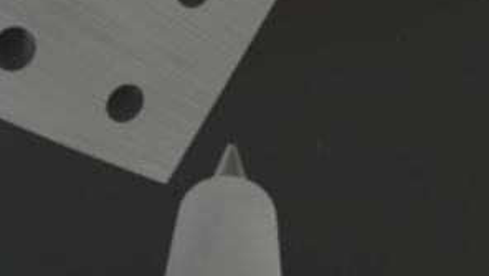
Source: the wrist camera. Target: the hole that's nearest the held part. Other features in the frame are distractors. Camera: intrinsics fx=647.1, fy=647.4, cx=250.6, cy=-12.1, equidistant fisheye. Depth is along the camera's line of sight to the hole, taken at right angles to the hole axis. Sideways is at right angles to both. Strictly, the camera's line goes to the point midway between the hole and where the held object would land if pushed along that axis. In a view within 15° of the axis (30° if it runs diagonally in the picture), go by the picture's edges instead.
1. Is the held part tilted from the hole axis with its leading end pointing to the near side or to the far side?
Far side
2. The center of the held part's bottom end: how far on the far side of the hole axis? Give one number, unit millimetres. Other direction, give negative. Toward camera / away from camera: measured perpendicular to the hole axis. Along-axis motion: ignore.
+1.8
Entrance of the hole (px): (125, 103)
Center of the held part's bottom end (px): (231, 148)
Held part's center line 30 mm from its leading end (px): (225, 239)
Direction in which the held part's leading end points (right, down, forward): [0.00, -0.14, 0.99]
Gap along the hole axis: 27.9 mm
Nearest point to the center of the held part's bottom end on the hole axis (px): (202, 171)
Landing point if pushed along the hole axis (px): (150, 85)
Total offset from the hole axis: 6.2 mm
